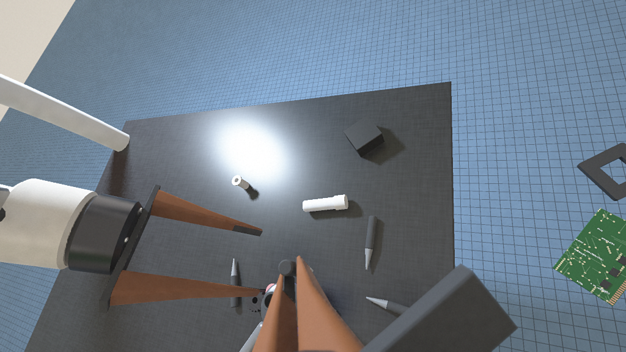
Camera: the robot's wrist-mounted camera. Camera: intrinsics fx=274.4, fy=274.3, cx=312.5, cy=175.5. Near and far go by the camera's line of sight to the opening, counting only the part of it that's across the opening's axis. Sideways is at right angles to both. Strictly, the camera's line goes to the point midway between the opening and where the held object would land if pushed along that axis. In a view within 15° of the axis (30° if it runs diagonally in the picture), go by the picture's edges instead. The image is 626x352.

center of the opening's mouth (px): (270, 301)
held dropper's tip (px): (312, 270)
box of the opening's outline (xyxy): [264, 293, 276, 308]
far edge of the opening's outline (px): (265, 297)
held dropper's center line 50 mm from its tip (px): (293, 268)
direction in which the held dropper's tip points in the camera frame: [0.26, 0.34, 0.90]
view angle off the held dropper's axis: 15 deg
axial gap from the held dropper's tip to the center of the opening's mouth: 6.4 mm
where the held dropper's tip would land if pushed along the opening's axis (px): (314, 272)
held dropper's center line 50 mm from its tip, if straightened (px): (293, 253)
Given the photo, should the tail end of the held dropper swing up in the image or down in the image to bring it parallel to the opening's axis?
up
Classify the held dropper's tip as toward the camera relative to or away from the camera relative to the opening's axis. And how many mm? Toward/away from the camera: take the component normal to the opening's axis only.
toward, 23.2 mm
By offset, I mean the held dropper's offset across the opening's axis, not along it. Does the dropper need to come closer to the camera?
No.
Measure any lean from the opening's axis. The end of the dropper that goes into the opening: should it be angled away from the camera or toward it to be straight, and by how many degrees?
Toward the camera, 6°
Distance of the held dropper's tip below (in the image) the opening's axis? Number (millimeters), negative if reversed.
-38.4
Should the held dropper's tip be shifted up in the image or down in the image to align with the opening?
down
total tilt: 12 deg
